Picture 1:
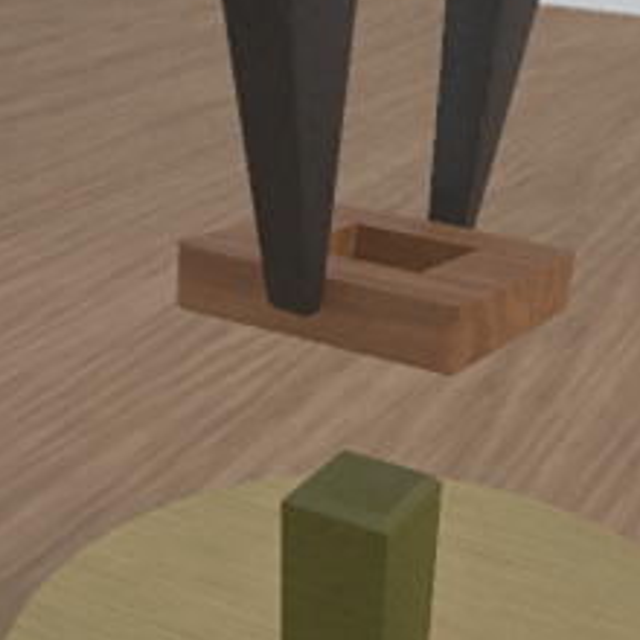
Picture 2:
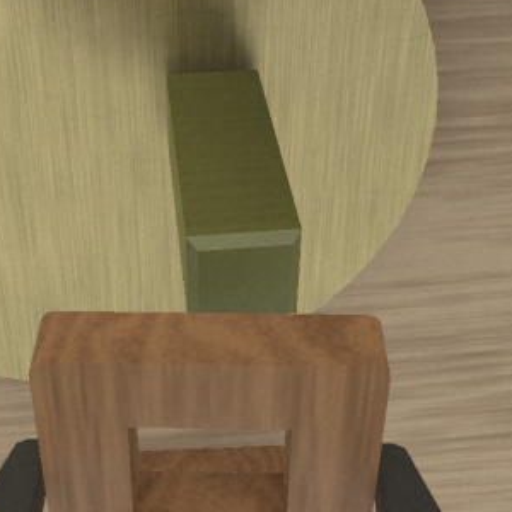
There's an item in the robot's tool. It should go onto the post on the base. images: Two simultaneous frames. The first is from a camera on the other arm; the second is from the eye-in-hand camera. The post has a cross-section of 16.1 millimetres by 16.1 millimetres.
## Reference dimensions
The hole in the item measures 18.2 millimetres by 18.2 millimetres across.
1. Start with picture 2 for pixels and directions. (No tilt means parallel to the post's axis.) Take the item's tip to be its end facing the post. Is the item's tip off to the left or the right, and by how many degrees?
The right, 7.1°
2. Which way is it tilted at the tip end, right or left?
right
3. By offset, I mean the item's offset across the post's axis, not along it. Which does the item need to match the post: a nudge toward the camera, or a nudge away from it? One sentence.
It needs a nudge toward the camera.
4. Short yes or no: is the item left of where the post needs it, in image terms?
Yes
